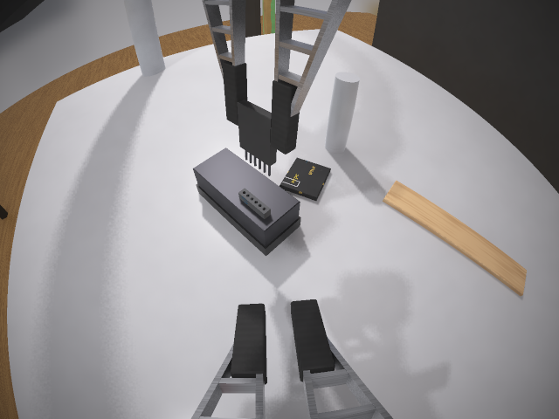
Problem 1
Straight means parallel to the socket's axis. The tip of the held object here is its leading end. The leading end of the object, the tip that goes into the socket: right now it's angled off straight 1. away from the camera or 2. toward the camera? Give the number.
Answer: 2

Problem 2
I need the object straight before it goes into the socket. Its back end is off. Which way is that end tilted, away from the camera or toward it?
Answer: Away from the camera.

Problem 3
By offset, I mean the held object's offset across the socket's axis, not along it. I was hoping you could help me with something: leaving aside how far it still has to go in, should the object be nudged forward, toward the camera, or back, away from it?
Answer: forward

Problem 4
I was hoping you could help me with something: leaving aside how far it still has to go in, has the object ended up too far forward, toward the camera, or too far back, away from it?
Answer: back

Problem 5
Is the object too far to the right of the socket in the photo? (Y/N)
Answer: Y

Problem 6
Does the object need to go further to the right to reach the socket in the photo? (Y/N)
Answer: N

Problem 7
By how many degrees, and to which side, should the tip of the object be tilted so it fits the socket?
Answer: 3° to the right
